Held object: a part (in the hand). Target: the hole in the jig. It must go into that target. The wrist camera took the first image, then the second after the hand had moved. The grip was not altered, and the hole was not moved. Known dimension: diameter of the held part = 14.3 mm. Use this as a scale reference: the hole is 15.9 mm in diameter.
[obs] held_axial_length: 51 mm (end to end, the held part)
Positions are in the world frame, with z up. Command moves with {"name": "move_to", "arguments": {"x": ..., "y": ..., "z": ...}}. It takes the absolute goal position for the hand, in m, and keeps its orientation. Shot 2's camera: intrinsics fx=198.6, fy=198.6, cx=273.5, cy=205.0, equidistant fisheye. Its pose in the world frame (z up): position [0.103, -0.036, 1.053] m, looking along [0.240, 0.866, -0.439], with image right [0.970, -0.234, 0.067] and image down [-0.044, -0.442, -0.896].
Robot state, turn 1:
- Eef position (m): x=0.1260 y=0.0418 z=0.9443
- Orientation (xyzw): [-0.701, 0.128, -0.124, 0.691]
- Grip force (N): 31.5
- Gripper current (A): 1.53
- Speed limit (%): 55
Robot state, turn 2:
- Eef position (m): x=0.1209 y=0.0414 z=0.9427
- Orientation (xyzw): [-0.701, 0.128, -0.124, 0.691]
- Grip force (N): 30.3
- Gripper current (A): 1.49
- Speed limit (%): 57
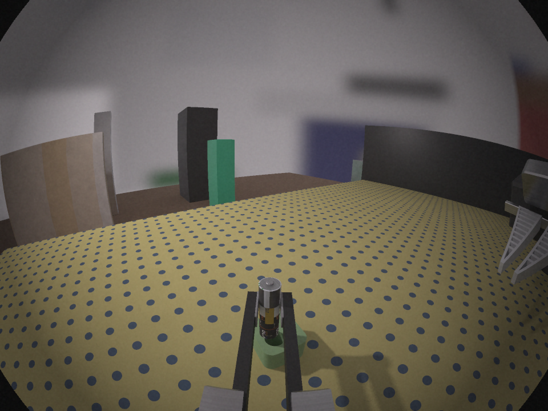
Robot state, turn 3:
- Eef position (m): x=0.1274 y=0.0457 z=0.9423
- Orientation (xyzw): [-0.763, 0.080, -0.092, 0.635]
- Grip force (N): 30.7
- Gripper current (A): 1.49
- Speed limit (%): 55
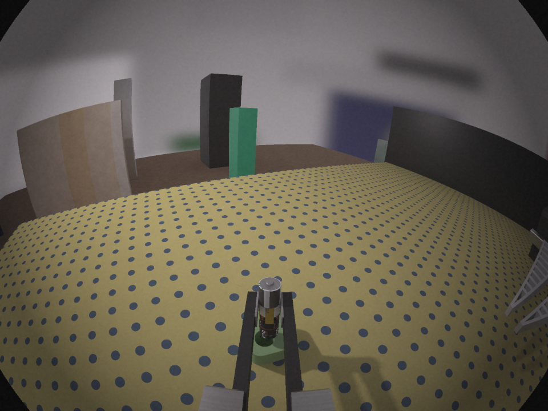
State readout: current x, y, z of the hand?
x=0.1274 y=0.0457 z=0.9423
